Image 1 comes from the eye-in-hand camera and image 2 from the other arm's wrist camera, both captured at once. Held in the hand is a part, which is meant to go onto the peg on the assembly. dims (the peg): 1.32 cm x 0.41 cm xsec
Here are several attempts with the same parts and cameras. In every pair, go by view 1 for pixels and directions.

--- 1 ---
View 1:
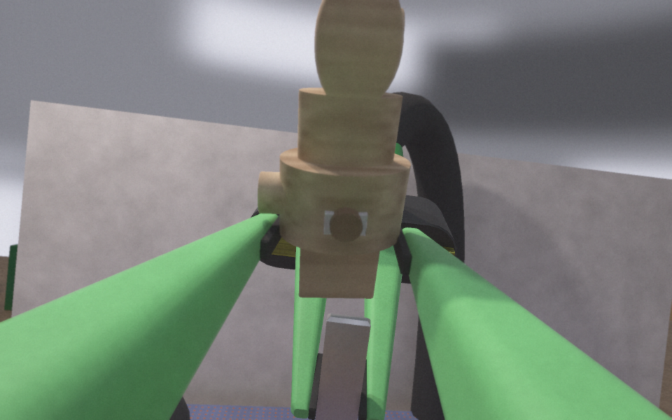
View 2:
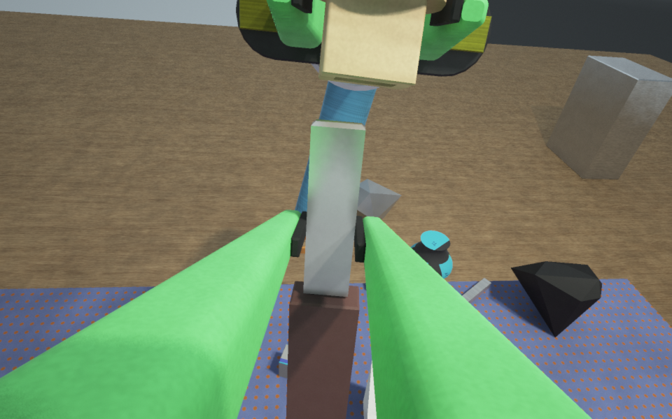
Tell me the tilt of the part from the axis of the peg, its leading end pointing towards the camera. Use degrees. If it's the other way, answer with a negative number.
-13
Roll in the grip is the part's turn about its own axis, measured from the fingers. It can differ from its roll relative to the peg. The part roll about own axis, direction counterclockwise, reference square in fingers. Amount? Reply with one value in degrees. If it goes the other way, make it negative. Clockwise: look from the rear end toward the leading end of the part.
7

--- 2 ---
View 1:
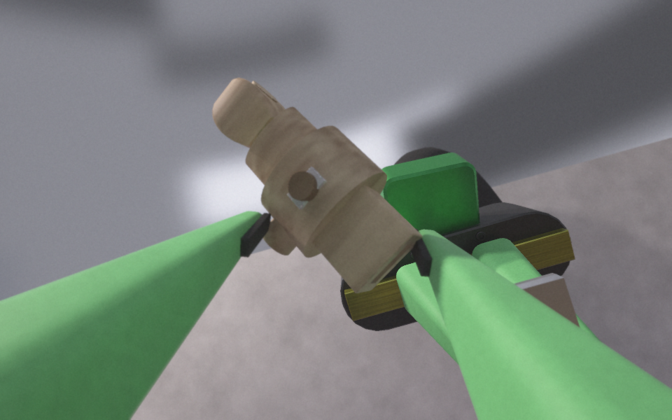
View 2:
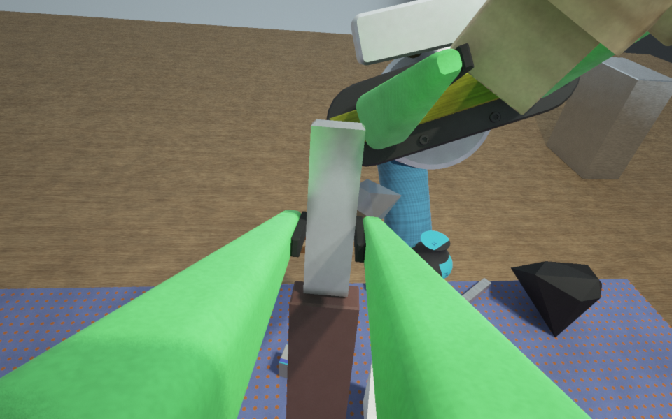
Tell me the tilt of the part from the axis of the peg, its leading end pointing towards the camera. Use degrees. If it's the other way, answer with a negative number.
15
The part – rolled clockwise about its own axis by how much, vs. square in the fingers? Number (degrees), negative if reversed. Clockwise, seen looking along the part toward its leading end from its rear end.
34

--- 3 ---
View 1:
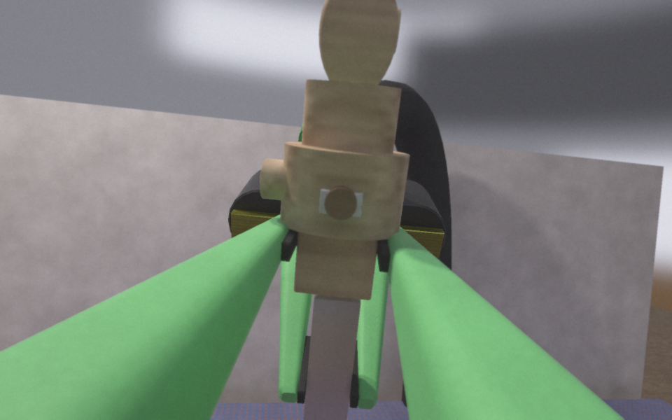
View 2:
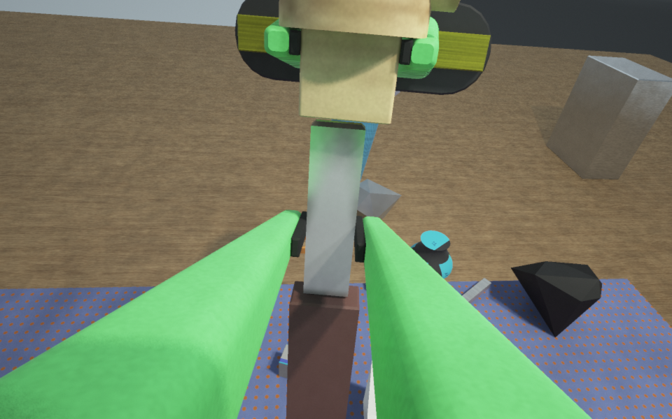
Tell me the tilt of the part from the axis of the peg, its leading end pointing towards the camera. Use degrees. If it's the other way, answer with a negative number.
0
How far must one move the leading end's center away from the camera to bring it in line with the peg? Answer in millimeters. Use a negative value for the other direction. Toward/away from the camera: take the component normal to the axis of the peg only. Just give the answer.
-0.6
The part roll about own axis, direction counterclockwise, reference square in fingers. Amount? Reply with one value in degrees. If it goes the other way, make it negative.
0
